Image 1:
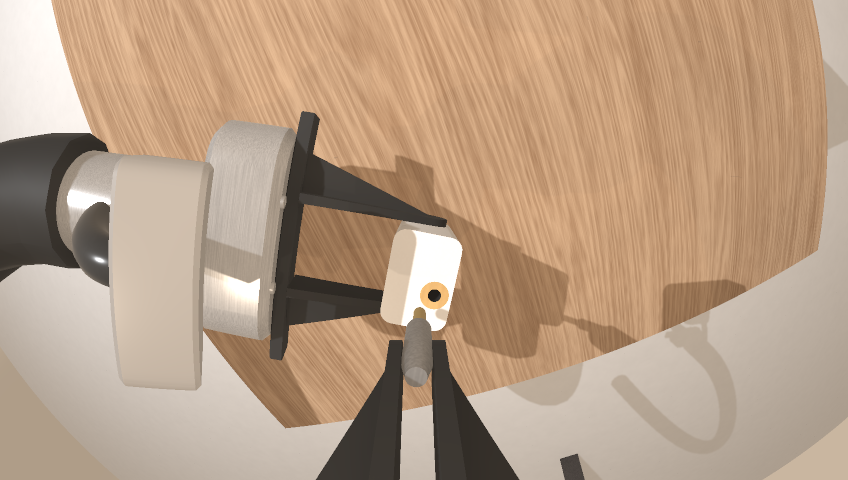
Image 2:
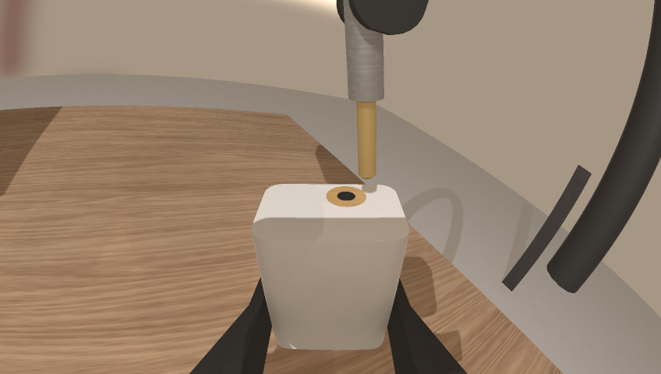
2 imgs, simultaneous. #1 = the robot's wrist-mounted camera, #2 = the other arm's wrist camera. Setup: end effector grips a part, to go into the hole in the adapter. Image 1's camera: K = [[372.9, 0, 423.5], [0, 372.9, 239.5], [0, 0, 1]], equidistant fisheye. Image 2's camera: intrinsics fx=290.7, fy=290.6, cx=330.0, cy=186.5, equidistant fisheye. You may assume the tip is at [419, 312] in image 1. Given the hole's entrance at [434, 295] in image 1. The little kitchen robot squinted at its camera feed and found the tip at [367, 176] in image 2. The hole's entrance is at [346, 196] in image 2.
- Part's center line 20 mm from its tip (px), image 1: [418, 332]
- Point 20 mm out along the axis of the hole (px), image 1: [436, 315]
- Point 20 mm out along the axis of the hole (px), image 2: [348, 118]
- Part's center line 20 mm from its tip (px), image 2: [365, 87]
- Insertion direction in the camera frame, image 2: [-0.01, 0.87, 0.49]
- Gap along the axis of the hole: 7.9 mm
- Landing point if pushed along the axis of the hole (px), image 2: [364, 205]
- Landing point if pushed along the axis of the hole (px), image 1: [419, 304]
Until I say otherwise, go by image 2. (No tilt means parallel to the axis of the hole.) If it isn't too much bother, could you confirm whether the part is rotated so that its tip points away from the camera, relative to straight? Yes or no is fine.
Yes
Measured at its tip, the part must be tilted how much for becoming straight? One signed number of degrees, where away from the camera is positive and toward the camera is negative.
-2°
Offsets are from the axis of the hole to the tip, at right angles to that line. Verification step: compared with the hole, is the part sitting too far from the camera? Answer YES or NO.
NO
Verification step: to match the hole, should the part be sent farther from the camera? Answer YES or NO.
YES
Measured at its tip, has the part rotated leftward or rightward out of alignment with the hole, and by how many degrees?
Rightward, 4°
